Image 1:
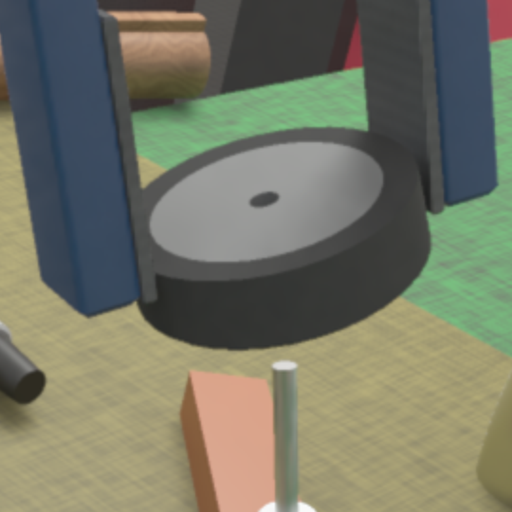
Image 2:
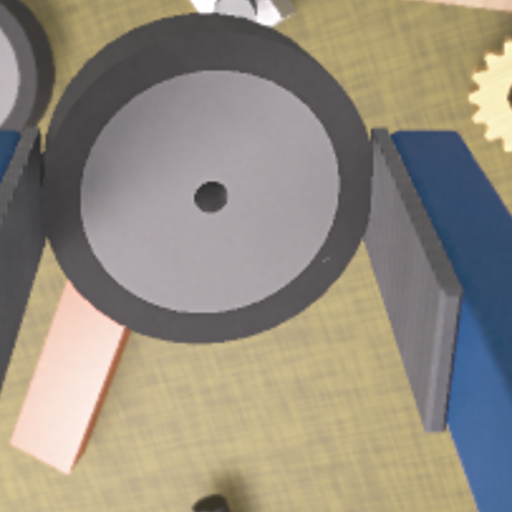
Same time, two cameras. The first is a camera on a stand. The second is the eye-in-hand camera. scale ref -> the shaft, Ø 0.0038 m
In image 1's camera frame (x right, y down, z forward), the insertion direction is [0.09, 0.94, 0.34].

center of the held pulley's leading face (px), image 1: (281, 270)
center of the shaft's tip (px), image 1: (284, 365)
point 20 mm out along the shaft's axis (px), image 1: (282, 244)
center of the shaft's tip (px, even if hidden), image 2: (201, 131)
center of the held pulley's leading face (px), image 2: (197, 164)
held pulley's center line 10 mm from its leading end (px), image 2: (208, 190)
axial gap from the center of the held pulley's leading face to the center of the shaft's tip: 17 mm
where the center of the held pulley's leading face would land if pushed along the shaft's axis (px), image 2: (210, 118)
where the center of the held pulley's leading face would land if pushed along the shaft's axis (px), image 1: (283, 372)
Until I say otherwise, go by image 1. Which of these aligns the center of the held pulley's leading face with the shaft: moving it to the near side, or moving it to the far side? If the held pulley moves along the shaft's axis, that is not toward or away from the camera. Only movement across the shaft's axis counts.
far side
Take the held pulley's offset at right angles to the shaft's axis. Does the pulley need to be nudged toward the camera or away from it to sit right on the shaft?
Away from it
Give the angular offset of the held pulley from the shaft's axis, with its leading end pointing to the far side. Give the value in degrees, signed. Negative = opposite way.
12
